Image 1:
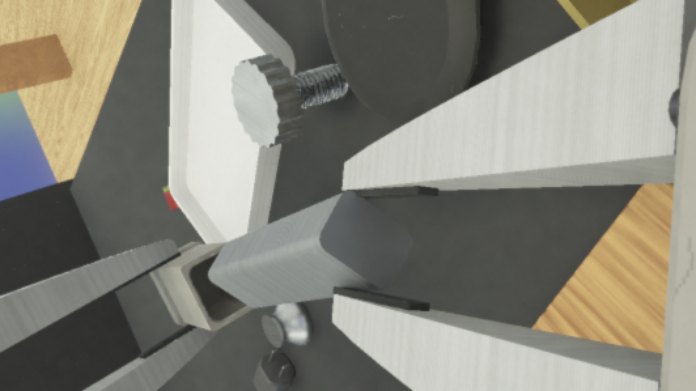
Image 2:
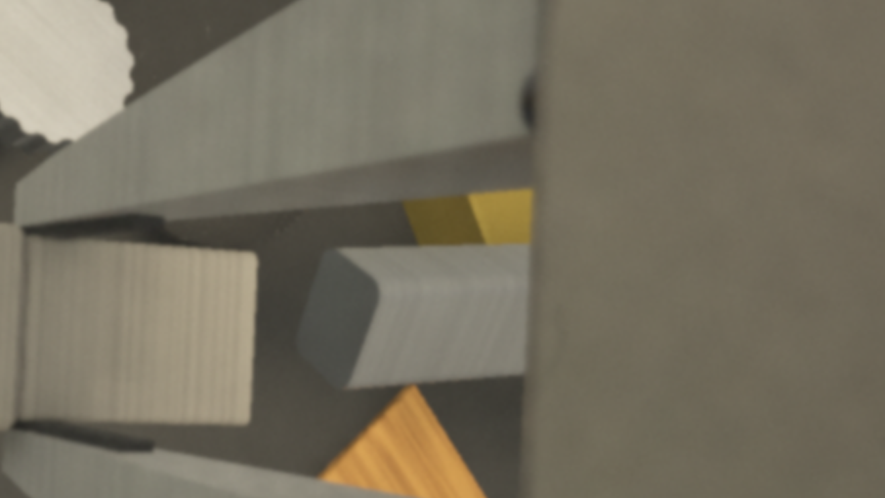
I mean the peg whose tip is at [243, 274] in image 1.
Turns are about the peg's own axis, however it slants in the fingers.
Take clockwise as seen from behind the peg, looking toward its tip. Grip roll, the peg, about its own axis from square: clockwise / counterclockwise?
clockwise
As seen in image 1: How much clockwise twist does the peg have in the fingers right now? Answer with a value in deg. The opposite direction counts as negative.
29.4
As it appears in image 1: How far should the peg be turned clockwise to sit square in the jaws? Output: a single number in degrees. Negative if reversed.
-29.4
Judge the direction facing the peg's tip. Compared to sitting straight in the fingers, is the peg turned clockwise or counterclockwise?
counterclockwise
